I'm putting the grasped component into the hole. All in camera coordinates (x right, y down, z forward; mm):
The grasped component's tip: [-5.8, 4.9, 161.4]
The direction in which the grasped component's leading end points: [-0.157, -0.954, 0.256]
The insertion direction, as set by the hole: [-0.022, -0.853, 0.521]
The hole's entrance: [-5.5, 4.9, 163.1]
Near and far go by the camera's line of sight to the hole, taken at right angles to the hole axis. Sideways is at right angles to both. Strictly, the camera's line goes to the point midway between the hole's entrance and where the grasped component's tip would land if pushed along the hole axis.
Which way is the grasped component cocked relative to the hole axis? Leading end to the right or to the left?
left
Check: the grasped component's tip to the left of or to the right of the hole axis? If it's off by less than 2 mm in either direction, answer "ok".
ok
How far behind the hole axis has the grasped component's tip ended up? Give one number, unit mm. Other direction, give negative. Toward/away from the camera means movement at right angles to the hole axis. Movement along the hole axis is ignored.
-1.4
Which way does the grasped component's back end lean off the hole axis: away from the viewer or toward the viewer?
away
